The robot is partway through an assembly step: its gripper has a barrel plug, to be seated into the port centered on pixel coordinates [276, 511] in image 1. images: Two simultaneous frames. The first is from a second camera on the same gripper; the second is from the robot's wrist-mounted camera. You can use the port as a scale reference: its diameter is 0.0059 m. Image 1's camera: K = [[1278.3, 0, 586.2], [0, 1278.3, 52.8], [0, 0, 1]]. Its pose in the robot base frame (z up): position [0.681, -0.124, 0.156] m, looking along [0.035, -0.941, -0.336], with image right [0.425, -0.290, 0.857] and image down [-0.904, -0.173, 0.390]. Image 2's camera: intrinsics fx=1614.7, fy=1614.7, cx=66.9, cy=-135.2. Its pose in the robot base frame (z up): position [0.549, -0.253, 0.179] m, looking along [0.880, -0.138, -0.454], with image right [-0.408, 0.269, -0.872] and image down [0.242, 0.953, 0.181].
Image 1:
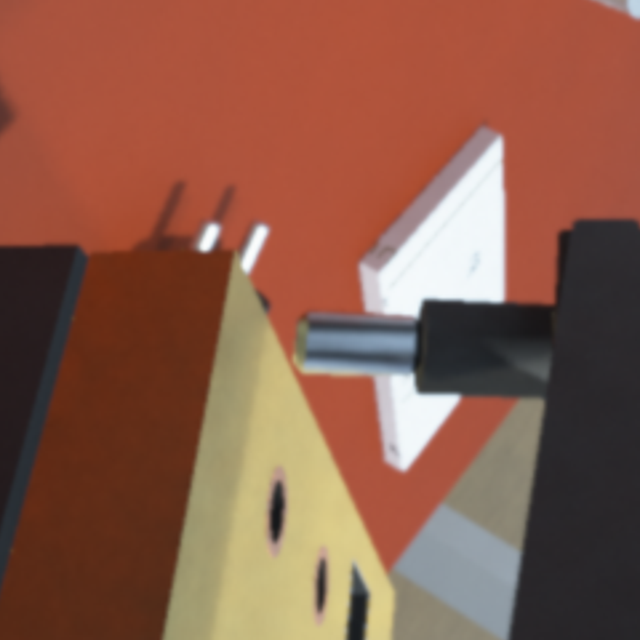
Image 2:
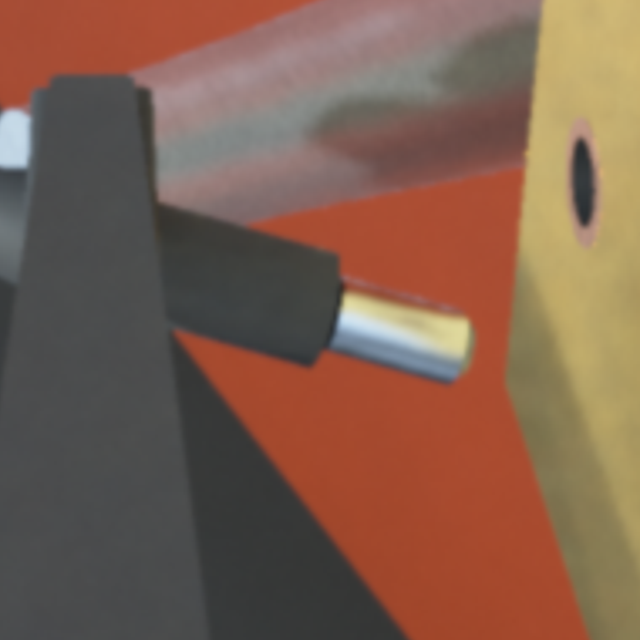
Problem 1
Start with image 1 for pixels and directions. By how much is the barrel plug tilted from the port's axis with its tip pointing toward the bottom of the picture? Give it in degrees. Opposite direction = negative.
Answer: -2

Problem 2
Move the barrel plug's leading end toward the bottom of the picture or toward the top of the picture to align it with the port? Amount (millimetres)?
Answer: 15.1 mm down

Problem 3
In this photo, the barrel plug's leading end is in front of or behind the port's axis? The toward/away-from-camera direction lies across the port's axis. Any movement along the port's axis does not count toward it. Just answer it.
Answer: in front

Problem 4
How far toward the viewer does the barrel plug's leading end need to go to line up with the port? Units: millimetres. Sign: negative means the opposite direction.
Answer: -14.9

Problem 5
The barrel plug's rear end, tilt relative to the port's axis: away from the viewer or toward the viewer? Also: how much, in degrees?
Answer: 16° away

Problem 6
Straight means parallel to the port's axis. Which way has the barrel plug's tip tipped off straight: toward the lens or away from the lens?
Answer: Toward the lens, by 16°.
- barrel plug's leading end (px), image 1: [295, 340]
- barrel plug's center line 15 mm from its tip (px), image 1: [463, 347]
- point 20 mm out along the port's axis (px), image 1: [484, 507]
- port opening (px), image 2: [583, 182]
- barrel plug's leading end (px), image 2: [465, 351]
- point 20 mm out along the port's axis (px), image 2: [273, 178]
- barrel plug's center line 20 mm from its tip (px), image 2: [205, 276]
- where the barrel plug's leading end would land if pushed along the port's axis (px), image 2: [528, 352]
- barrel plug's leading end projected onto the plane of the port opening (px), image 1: [243, 341]

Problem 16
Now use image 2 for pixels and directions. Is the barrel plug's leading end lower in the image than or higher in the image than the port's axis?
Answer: lower

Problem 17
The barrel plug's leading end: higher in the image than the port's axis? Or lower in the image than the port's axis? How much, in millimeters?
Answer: 11.4 mm lower
